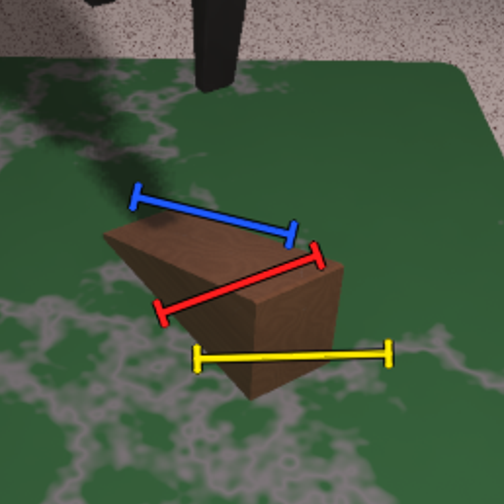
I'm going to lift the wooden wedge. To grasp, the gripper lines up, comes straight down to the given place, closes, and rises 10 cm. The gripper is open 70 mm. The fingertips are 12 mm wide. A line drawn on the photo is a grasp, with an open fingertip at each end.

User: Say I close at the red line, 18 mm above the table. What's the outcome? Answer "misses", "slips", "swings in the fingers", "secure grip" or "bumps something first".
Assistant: secure grip
